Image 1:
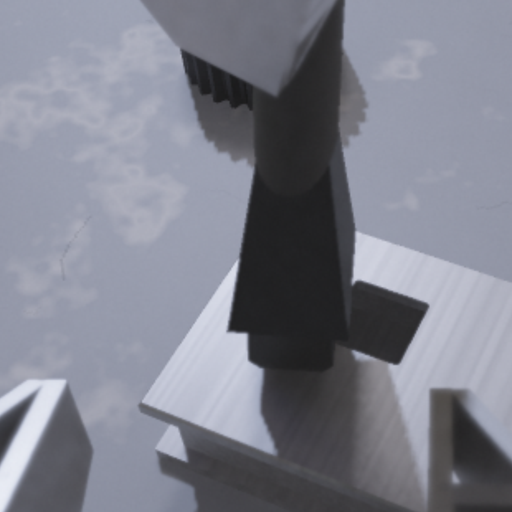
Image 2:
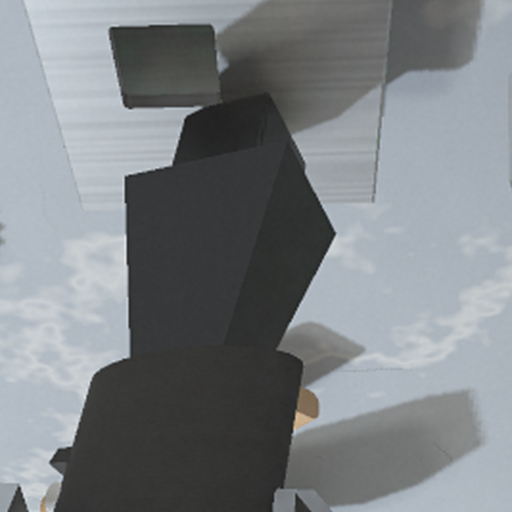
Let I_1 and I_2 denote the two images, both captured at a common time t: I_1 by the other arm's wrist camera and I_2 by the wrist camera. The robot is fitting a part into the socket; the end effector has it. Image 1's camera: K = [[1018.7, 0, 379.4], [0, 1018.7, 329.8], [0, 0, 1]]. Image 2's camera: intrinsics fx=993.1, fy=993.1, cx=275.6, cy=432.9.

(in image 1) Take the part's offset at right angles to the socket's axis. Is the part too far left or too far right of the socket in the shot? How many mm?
Left, 11.3 mm

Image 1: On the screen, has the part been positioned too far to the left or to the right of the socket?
It has been positioned too far to the left.

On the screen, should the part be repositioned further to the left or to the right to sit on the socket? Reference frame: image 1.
It should be repositioned further to the right.

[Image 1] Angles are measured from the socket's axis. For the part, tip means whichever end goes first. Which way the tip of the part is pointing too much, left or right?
It points too much to the left.

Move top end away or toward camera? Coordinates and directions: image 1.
toward

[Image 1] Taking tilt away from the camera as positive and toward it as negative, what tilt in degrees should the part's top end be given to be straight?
-7.8°

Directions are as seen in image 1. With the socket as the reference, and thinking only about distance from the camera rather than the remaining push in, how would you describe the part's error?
Closer to the camera than the target

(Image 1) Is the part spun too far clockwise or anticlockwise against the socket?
anticlockwise

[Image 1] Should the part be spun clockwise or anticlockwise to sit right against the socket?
clockwise
